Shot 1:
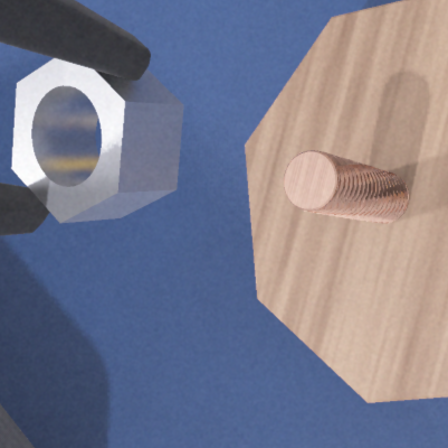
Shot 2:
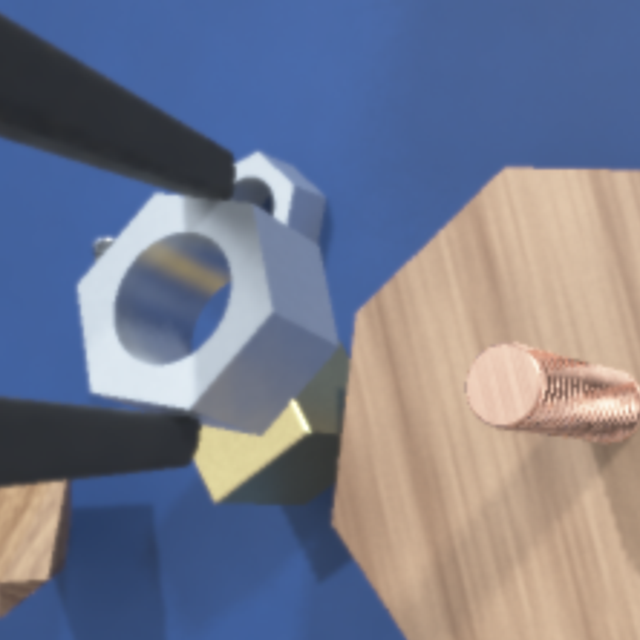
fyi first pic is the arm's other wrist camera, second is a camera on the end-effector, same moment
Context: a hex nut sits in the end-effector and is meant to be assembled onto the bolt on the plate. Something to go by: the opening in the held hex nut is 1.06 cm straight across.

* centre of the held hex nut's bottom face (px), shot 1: [128, 137]
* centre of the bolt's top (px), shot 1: [309, 180]
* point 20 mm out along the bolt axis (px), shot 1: [236, 163]
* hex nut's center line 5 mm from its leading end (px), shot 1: [93, 136]
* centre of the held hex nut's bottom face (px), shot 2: [246, 334]
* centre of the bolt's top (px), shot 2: [502, 384]
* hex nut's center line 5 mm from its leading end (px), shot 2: [204, 313]
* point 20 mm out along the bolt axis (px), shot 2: [397, 364]
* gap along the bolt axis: 41.3 mm
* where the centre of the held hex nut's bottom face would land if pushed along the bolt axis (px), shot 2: [503, 385]
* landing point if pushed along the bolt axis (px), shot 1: [308, 179]
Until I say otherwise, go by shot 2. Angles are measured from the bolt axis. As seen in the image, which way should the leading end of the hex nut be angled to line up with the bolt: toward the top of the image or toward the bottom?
top
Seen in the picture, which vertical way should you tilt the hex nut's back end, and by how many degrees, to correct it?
Down, 10°
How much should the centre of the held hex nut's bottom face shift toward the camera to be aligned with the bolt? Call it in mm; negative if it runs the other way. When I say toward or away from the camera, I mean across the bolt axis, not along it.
-0.2
